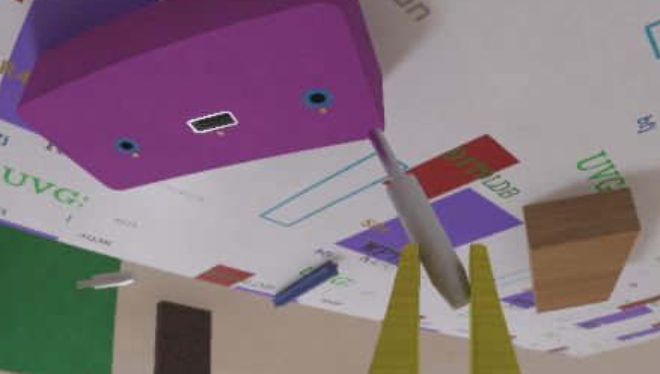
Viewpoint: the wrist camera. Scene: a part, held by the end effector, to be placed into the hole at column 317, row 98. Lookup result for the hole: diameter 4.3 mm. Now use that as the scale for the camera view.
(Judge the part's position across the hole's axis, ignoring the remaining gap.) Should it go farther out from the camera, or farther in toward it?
Farther in toward the camera, 7 mm.
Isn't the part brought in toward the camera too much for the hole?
No
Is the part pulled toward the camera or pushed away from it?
pushed
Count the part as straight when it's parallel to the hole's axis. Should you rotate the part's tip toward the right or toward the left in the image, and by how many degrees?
Toward the right, 20°
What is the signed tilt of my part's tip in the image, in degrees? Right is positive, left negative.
-20°
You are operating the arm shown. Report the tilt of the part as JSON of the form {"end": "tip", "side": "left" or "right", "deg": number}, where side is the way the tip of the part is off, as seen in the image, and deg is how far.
{"end": "tip", "side": "left", "deg": 20}
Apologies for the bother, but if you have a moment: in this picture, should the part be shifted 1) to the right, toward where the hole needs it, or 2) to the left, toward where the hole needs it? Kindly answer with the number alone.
2
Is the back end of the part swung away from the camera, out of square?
No
